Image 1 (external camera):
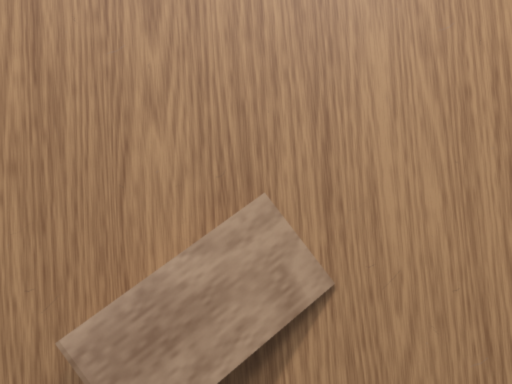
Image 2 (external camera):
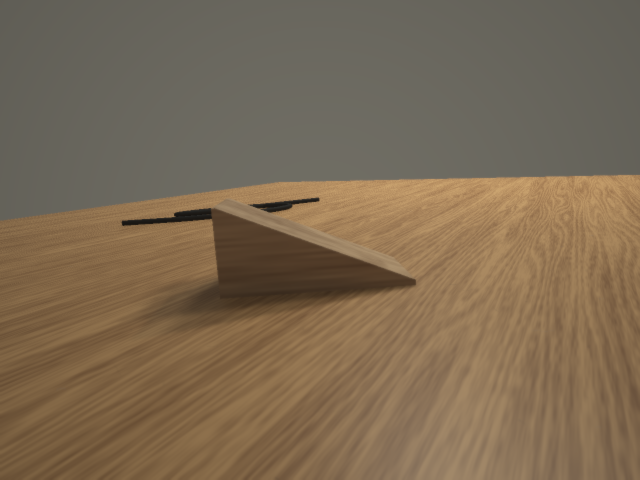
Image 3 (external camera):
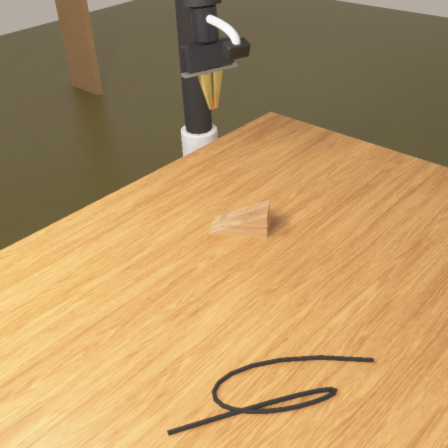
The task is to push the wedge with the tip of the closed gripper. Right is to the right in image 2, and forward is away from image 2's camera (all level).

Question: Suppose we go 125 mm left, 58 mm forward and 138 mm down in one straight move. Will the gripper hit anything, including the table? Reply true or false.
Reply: false
